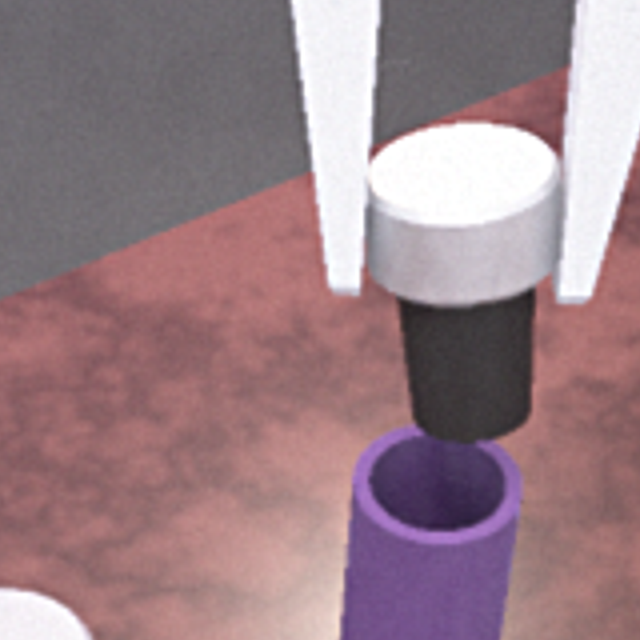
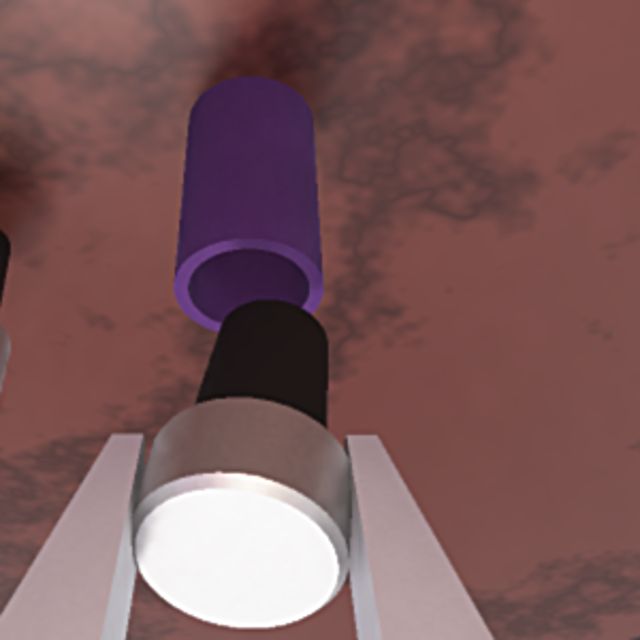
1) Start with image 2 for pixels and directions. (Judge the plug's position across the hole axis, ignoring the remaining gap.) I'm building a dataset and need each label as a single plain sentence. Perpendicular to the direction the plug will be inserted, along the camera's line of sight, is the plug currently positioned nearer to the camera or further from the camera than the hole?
It is positioned nearer to the camera.
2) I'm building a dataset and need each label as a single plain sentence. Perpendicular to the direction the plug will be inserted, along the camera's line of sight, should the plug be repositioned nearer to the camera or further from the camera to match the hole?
It should be repositioned further from the camera.
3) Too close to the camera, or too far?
Too close.
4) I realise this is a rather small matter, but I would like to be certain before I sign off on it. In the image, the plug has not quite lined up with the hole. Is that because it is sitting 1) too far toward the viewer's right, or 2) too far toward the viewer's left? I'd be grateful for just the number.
1
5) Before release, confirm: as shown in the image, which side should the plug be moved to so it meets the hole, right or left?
Left
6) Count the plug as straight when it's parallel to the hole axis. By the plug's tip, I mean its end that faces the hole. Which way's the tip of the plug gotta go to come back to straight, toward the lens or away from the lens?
Toward
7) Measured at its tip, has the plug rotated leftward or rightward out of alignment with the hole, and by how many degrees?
Rightward, 7°
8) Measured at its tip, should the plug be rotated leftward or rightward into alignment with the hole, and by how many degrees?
Leftward, 7°
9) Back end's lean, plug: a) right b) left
b
